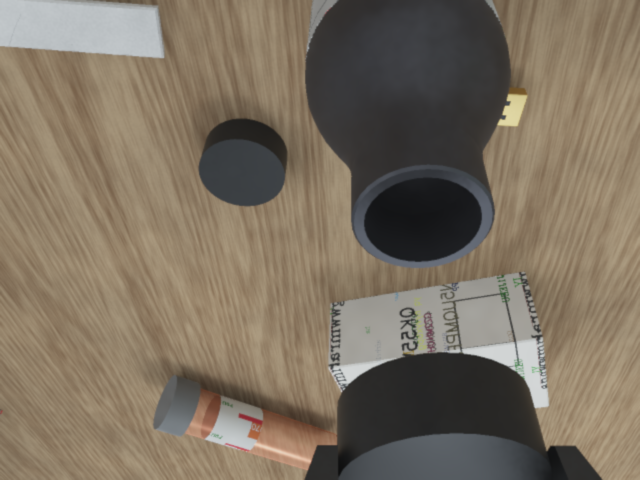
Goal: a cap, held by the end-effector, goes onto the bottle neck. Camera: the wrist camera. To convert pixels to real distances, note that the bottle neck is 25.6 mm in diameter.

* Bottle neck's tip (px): (422, 222)
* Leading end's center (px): (432, 406)
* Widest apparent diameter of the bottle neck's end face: 138 px
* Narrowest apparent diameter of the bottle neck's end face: 98 px
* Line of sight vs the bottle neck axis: 44°
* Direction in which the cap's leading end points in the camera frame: [0.01, -0.69, 0.72]
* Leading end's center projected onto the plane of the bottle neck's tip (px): (418, 267)
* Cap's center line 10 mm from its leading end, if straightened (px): (438, 468)
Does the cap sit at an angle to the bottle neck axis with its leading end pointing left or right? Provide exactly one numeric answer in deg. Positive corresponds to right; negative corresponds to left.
-2
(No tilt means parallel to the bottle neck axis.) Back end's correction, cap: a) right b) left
b
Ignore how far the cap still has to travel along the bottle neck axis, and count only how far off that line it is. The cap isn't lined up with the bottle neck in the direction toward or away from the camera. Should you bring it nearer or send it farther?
Nearer
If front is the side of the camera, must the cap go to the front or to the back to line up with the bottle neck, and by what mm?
To the front, 12.1 mm.
